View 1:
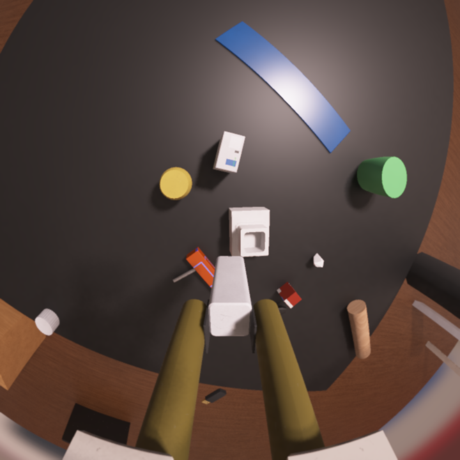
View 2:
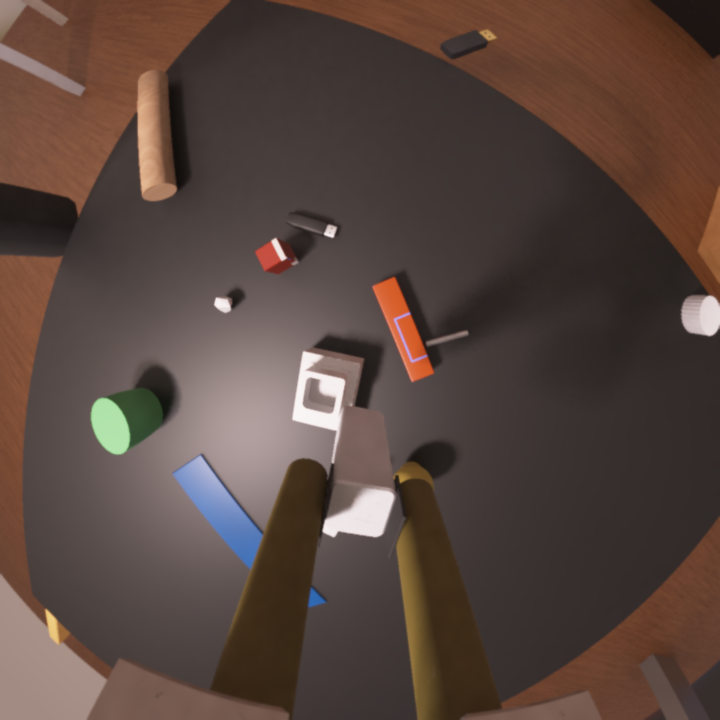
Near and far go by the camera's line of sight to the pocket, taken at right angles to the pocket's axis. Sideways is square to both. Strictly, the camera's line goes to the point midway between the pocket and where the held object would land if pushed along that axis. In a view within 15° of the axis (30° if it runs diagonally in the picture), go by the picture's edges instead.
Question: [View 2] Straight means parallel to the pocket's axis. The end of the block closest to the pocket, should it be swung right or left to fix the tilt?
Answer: It should be swung right.

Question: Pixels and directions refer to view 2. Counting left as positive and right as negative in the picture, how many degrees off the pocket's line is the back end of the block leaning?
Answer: -7°

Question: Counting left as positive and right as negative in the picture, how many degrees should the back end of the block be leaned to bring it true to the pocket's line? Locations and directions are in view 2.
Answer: 7°

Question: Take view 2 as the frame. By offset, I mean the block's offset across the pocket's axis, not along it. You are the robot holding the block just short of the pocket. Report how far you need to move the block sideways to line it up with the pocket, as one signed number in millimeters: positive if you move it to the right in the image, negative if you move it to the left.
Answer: -26 mm
